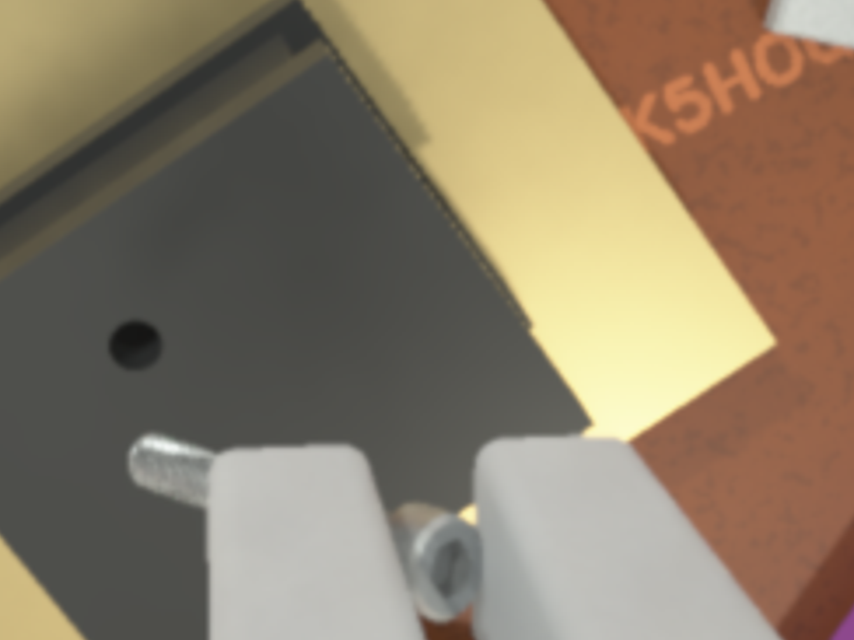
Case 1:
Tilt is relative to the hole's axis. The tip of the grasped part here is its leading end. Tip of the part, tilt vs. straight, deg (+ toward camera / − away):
-14°
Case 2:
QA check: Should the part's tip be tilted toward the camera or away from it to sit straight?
The tip should be tilted 14° toward the camera.
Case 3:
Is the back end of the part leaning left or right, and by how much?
Right, 32°
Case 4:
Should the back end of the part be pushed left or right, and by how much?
Left, 32°
